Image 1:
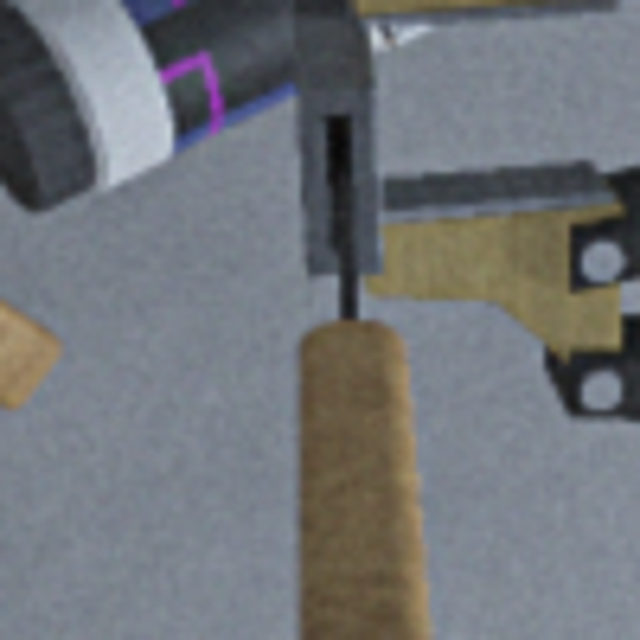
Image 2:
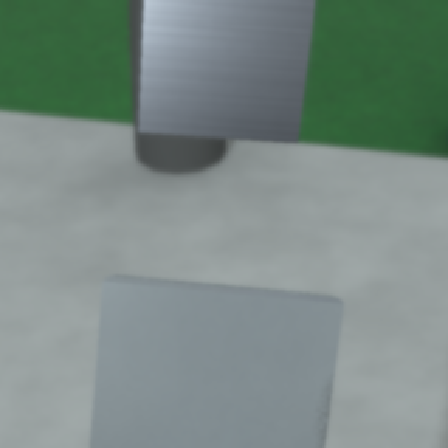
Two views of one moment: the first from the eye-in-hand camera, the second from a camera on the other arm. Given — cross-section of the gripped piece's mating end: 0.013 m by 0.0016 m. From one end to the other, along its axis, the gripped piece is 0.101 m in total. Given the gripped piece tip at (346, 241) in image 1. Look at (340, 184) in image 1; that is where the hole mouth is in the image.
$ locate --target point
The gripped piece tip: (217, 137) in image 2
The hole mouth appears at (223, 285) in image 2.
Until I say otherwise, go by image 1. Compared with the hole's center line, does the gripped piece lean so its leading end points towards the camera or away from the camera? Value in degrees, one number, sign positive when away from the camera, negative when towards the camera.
-1

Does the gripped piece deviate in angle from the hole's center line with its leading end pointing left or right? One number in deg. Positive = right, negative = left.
0

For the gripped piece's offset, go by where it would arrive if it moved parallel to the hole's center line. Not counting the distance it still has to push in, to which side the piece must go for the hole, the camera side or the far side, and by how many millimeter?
To the camera side, 2 mm.

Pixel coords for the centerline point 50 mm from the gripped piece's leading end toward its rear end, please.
(357, 478)

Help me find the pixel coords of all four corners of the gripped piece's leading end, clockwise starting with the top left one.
(339, 177), (347, 177), (353, 304), (345, 304)

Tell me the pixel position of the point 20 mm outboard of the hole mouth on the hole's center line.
(345, 258)

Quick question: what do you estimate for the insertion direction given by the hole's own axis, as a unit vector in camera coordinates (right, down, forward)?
[-0.06, -0.52, 0.85]

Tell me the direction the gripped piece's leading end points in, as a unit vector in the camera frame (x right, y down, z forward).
[-0.06, -0.54, 0.84]

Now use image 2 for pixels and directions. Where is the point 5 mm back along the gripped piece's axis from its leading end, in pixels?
(223, 70)

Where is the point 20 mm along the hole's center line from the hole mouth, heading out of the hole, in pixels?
(251, 21)

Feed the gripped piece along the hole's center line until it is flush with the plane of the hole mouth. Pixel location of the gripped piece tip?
(203, 283)

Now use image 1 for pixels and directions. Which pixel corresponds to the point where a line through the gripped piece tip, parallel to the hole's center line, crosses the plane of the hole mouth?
(343, 200)

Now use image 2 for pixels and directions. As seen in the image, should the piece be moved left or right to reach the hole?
Right

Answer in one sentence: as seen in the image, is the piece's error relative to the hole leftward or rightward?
Its error is leftward.
